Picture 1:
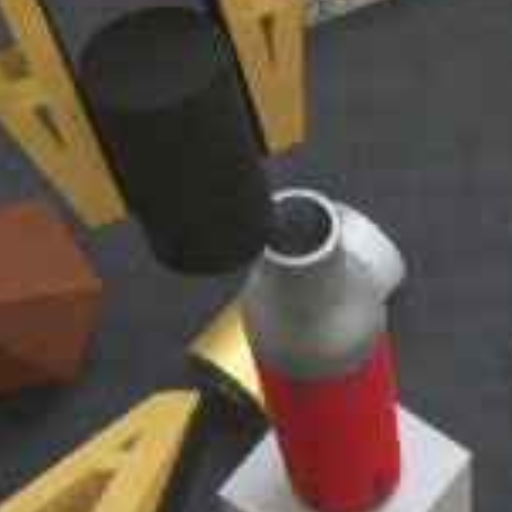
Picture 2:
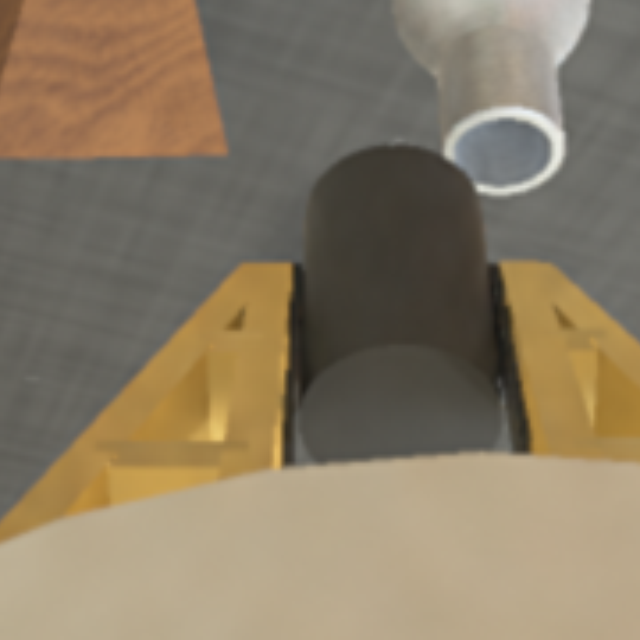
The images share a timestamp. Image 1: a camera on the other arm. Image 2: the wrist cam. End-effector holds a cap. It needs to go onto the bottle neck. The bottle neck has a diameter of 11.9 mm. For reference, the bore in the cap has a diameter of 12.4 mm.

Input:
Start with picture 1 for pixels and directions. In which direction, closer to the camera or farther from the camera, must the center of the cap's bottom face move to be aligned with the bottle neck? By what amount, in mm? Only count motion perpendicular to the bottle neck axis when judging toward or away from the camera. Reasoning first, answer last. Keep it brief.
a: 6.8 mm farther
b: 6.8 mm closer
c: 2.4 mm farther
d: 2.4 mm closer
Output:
Picture 1: leading end at (212, 227), bottle neck at (295, 226)
Picture 2: leading end at (394, 215), bottle neck at (502, 153)
Let g be the gap along the axis, d the offset away from picture 1's camera, and s the offset to the right in picture 1
s ≈ -10.4 mm
In picture 1 it looks 1.8 mm out along the axis: 0.53 g + 0.84 d + 0.04 s = 1.8
In picture 2 it looks 4.9 mm out along the axis: 0.72 g - 0.65 d + 0.23 s = 4.9
Solving: g = 8.0 mm, d = -2.4 mm
Answer: c
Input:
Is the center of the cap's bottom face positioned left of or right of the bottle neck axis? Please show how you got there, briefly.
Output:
Leading end at (212, 227), bottle neck at (295, 226)
Gap along the axis ≈ 7.9 mm
Pushed straight on, it lands at (222, 259)
Its miss has a component of 79.5 px left
Scale that way ≈ 7.67 px/mm
Offset = 79.5 / 7.67 = 10.4 mm
Answer: left
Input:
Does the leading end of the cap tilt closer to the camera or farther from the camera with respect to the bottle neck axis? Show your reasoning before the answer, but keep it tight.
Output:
Leading end at (212, 227)
20 mm back along its center line: (171, 110)
If it were straight, that would be at (184, 134)
The difference has a component of 28.1 px farther from the camera
At about 7.23 px/mm, that's 28.1 / 7.23 = 3.9 mm
Its back end leans asin(3.9 / 20) = 11° that way, so its leading end points closer to the camera
Answer: closer
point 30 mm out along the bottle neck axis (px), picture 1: (267, 86)
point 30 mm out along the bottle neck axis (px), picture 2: (522, 406)
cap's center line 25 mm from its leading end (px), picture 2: (399, 396)
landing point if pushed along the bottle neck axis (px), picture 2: (392, 154)
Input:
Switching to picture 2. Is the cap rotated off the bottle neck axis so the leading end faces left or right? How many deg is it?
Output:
left, 1°
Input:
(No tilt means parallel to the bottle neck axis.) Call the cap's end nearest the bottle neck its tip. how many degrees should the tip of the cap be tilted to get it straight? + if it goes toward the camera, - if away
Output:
+11°
